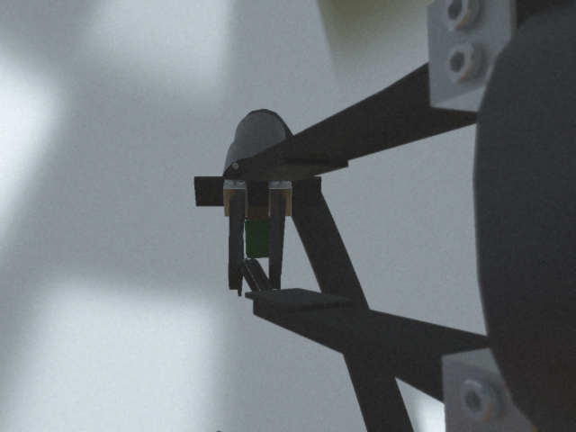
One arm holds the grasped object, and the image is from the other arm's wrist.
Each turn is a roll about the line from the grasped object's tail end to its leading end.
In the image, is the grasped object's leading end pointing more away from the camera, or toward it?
toward
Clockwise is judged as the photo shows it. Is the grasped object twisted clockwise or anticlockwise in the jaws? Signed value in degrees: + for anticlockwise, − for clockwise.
29
